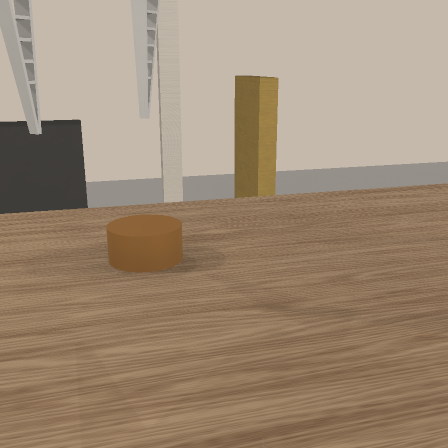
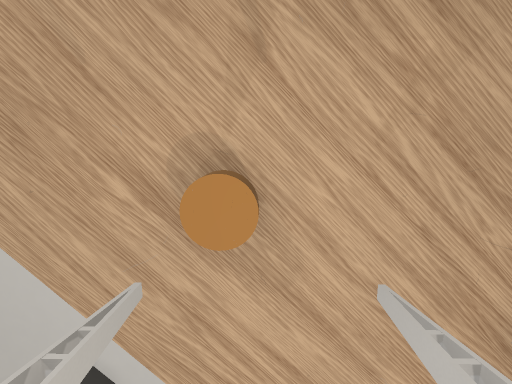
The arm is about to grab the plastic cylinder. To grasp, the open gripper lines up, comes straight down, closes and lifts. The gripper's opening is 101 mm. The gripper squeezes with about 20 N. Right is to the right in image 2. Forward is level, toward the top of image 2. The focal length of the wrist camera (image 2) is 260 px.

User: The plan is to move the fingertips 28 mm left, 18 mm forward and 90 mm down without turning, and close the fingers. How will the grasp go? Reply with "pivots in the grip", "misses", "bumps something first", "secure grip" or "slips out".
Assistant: secure grip

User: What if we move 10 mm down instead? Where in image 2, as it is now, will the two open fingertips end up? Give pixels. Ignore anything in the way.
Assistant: [151, 278] and [367, 280]

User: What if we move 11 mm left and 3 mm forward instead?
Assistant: [117, 283] and [352, 285]
